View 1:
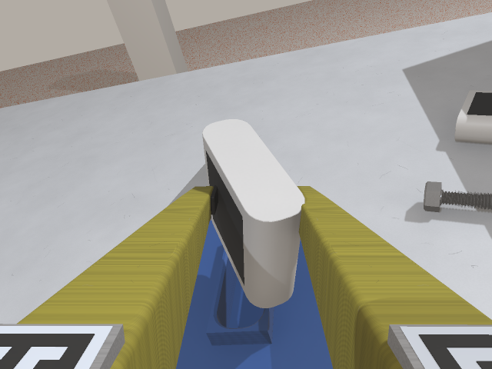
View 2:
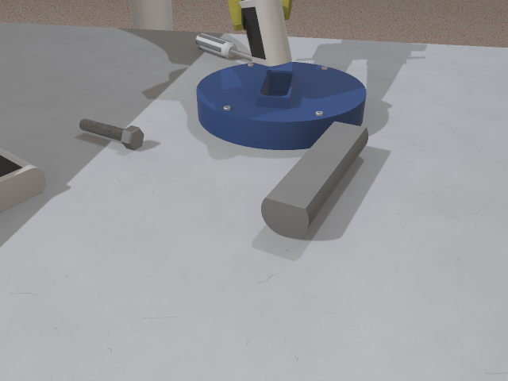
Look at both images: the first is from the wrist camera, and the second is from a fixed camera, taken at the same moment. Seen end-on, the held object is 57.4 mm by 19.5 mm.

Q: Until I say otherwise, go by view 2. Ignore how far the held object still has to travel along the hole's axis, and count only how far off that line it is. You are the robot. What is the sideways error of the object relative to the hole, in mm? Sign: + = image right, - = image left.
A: -6 mm

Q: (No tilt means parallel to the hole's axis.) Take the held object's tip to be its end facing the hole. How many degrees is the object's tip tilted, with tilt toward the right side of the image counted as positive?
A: 12.5°

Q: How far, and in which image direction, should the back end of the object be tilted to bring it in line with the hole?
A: 12.5° to the right

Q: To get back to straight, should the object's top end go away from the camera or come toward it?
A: Toward

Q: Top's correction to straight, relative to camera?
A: 8.5° toward the camera.

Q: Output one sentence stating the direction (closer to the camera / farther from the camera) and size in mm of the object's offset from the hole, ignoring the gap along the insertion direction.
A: The object is 4 mm farther from the camera.

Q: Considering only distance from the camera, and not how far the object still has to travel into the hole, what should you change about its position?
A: Move it closer to the camera
